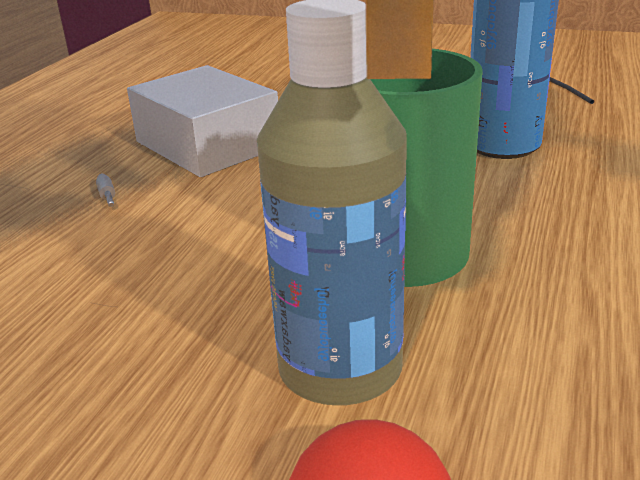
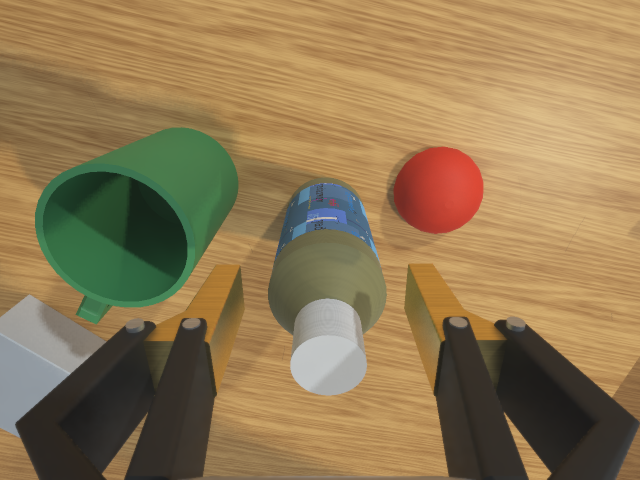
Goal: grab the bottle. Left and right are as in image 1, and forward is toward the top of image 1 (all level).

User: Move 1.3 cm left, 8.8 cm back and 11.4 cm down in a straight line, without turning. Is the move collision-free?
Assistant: No
